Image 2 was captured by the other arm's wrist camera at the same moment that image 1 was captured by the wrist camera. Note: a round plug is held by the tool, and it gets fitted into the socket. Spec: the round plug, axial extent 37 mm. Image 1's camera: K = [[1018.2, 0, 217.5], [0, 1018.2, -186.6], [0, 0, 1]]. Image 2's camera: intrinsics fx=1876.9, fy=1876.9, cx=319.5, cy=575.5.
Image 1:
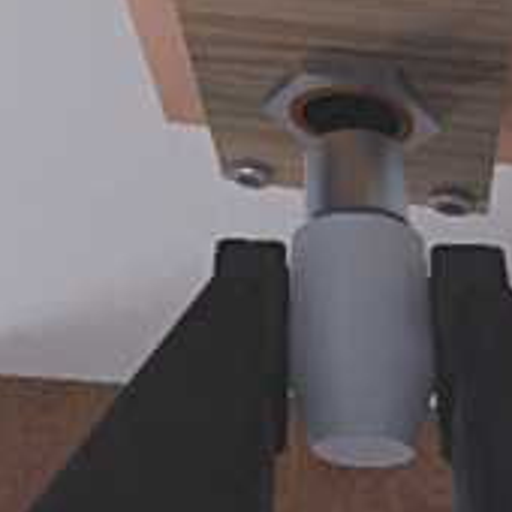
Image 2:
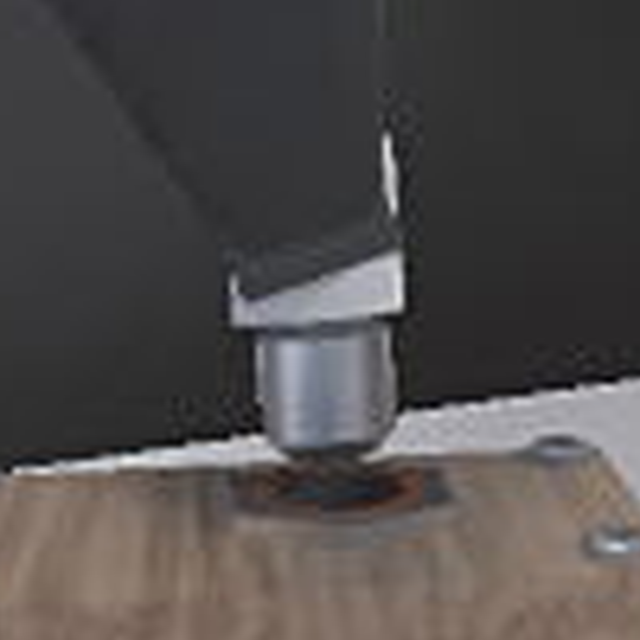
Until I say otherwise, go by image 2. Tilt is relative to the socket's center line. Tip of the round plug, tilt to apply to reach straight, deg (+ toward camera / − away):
-7°
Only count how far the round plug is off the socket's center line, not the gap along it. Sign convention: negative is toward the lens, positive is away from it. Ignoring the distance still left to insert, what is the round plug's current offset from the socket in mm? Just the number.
0.9
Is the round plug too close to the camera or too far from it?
Too far
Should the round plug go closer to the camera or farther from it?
Closer
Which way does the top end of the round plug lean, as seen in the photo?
Left
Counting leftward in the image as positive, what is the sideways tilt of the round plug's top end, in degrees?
4°
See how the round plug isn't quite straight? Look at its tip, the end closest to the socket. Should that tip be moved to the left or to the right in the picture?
Left
